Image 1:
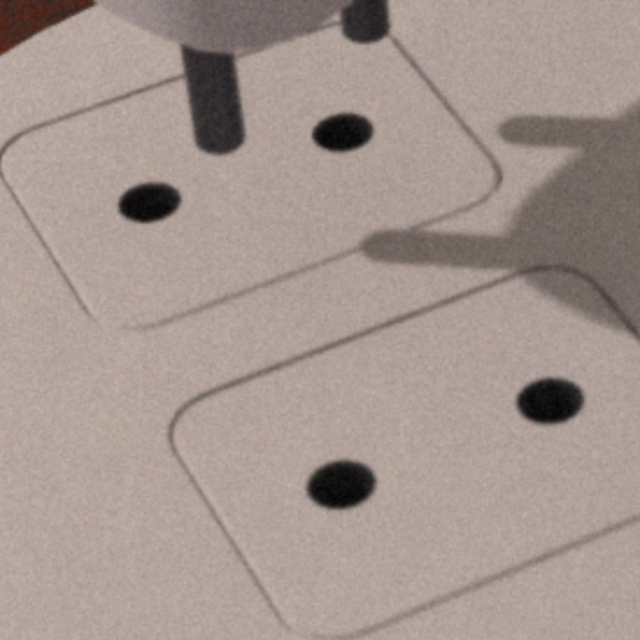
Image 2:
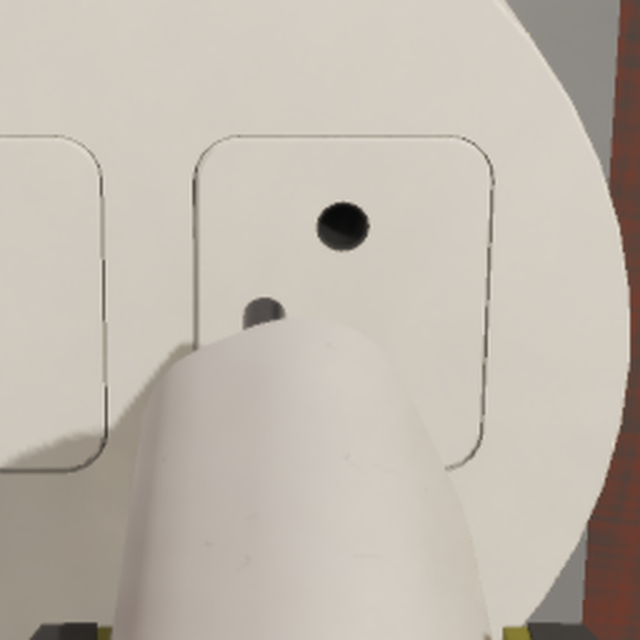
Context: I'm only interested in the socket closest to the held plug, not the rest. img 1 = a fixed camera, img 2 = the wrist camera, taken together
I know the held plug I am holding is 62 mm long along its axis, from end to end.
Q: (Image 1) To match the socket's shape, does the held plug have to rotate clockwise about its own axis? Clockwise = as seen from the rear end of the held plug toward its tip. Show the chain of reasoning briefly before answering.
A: Across its tip, its midline runs from [204, 155] to [381, 21]
Matched to the socket, that would run from [171, 128] to [415, 46]
So it's rolled about 24° anticlockwise
=> yes
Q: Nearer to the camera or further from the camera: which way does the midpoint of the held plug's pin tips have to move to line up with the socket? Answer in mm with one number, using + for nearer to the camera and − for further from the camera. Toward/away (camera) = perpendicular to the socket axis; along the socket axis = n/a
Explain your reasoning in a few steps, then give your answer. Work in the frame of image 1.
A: Image 1: tip at [295, 86], socket at [247, 167]
Image 2: tip at [302, 392], socket at [341, 309]
Let g be the gap along the axis, d the offset away from image 1's camera, and s the offset to the right in image 1
s ≈ 5.3 mm
In image 1 it looks 6.2 mm out along the axis: 0.78 g + 0.62 d - 0.01 s = 6.2
In image 2 it looks -5.2 mm across the axis (right is positive): 0.89 d - 0.46 s = -5.2
Solving: g = 10.5 mm, d = -3.1 mm
=> -3.1
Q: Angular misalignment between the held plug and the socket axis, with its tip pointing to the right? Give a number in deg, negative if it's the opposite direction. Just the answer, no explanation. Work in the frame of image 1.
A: -2
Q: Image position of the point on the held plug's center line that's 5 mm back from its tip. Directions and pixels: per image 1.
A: [289, 40]
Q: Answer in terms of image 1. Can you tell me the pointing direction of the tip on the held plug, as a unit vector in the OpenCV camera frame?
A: [0.01, 0.68, 0.73]
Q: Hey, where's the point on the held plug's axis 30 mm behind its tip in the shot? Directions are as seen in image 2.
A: [311, 581]
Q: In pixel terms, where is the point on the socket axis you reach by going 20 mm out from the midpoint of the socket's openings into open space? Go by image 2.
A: [356, 403]
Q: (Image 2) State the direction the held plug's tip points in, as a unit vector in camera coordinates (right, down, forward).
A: [0.02, -0.26, 0.97]
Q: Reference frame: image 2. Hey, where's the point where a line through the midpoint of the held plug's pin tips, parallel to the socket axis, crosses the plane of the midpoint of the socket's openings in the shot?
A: [297, 343]
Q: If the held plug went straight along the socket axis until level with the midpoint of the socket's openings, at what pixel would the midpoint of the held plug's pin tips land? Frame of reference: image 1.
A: [309, 180]
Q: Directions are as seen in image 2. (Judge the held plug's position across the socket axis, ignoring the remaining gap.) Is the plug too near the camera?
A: No
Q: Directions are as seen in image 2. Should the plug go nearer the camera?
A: Yes
